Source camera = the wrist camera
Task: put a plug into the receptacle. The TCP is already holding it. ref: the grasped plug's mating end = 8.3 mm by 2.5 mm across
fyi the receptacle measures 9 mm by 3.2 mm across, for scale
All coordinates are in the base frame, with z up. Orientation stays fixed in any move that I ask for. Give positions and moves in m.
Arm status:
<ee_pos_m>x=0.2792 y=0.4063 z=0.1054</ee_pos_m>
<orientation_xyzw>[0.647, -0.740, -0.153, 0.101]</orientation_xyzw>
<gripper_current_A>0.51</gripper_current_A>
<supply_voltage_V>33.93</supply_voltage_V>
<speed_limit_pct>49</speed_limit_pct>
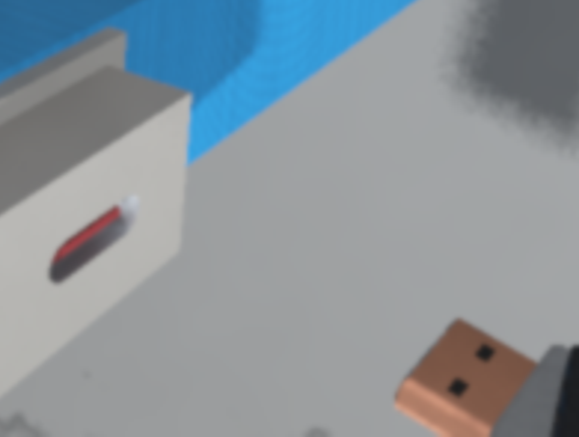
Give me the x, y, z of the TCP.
x=0.2792 y=0.4063 z=0.1054
